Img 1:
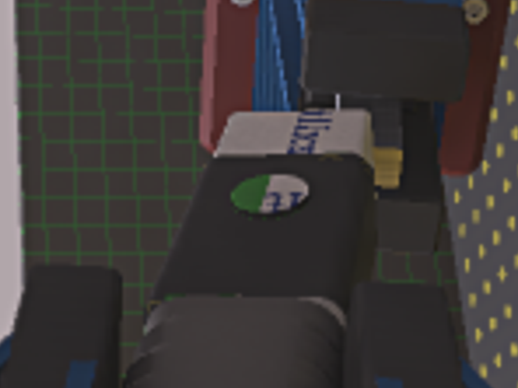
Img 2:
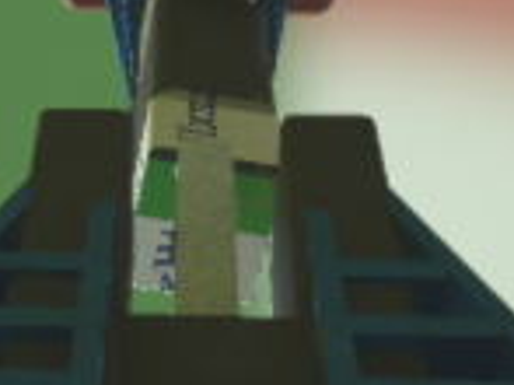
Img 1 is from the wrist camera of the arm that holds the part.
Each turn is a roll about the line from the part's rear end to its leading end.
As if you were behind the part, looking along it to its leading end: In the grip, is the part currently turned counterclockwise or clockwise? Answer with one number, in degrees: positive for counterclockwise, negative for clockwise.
10

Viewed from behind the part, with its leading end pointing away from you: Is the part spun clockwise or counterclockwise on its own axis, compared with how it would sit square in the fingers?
Counterclockwise

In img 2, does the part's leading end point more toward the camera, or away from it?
Toward
